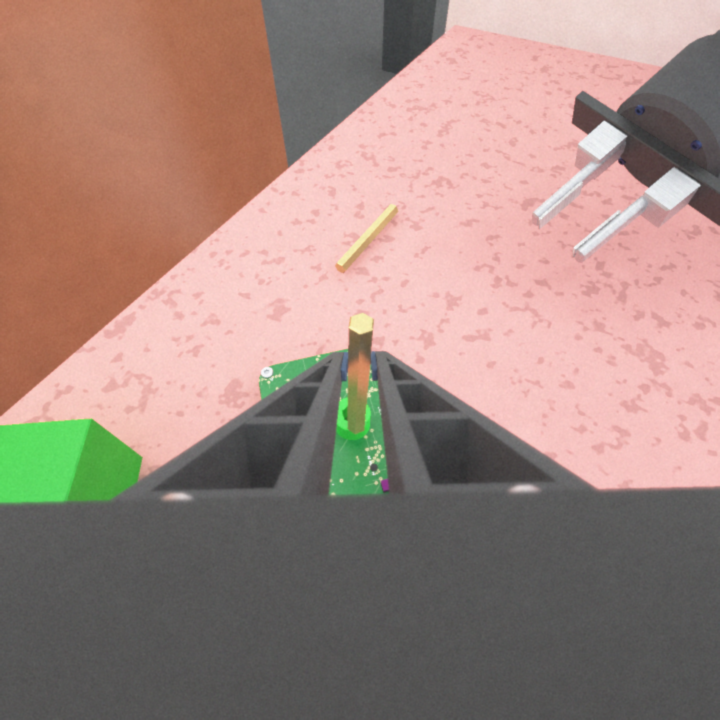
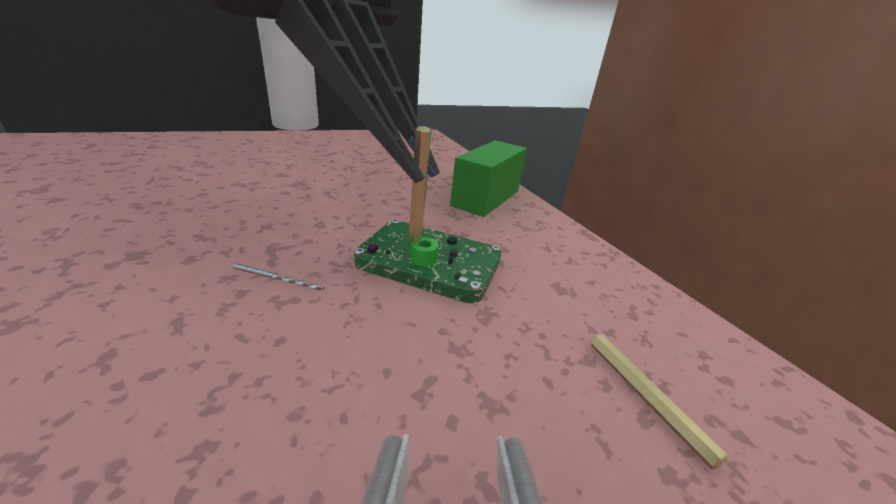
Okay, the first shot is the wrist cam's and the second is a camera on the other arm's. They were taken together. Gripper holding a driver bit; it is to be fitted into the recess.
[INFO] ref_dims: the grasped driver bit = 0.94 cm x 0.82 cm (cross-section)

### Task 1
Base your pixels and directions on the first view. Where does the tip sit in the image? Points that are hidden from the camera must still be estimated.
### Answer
[356, 425]

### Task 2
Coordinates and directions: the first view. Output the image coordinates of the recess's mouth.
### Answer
[351, 413]

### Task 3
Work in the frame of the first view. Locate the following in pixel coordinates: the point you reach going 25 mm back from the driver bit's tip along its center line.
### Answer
[357, 399]

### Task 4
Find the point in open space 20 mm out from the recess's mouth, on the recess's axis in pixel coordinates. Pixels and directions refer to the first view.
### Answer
[350, 393]

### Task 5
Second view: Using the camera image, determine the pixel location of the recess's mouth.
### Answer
[425, 243]

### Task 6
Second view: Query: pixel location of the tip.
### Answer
[415, 240]

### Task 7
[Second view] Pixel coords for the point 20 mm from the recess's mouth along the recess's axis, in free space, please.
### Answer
[427, 216]

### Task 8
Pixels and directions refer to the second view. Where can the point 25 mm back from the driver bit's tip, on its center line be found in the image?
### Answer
[417, 208]

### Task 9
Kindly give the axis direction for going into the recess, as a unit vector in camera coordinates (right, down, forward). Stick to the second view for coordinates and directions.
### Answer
[-0.10, 0.85, 0.51]

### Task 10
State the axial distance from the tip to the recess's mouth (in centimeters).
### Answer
0.04

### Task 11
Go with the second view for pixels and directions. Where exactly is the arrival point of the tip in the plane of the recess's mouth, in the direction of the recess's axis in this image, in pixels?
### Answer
[415, 241]

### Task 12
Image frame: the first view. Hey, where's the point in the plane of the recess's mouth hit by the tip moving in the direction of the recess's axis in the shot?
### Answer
[356, 426]

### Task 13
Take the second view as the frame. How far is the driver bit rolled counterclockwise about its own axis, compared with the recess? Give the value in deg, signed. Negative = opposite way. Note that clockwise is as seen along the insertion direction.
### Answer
-20

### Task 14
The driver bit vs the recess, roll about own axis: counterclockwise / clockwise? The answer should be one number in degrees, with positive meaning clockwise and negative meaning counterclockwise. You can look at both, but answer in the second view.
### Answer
20

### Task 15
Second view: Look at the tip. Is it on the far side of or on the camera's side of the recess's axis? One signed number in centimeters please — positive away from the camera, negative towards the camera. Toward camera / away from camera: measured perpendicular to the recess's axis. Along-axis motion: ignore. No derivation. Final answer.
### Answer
0.25

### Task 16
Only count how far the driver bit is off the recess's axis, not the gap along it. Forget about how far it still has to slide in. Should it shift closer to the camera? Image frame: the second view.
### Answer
Yes

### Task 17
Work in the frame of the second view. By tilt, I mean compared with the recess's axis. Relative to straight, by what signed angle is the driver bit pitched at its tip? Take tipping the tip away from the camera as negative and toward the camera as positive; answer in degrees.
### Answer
-3°

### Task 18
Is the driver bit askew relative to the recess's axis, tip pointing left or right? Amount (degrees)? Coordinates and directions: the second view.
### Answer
1° left

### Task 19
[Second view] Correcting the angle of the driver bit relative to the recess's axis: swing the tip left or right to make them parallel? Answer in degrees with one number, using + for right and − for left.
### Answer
1

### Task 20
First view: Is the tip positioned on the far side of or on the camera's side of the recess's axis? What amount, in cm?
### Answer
0.71 cm to the camera's side

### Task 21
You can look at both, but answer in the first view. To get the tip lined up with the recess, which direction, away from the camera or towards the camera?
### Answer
Away
